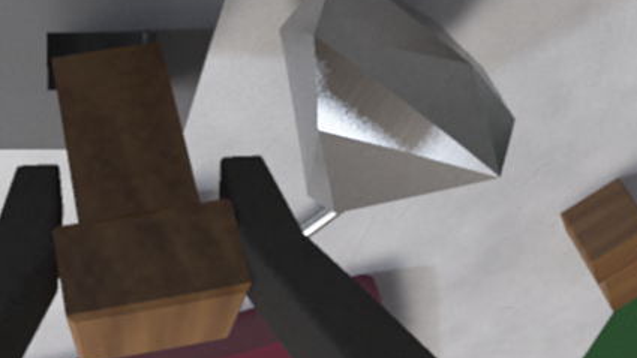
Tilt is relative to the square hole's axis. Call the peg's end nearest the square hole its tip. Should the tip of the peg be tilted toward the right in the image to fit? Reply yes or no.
yes
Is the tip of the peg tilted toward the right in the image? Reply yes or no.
no
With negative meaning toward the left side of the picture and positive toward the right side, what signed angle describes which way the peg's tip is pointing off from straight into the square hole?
-8°
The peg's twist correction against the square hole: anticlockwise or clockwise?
The twist correction is clockwise.
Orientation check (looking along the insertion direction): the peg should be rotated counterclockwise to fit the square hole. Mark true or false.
False
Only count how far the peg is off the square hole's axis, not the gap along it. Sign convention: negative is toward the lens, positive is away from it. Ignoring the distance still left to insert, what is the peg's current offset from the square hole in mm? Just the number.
-0.8
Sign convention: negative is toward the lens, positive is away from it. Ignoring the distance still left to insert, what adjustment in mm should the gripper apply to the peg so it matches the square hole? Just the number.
0.8
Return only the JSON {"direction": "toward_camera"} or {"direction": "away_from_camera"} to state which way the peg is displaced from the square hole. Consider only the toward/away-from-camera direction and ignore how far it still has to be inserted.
{"direction": "toward_camera"}
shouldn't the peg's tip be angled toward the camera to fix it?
yes
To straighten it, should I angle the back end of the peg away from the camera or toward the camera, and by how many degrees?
Away from the camera, 3 degrees
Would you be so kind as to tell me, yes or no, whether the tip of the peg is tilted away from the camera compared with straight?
Yes
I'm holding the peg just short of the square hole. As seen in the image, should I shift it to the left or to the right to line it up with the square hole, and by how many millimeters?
To the left, 1.6 mm
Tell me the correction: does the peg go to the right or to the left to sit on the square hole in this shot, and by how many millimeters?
To the left, 1.6 millimeters
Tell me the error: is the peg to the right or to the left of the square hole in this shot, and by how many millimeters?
To the right, 1.6 millimeters
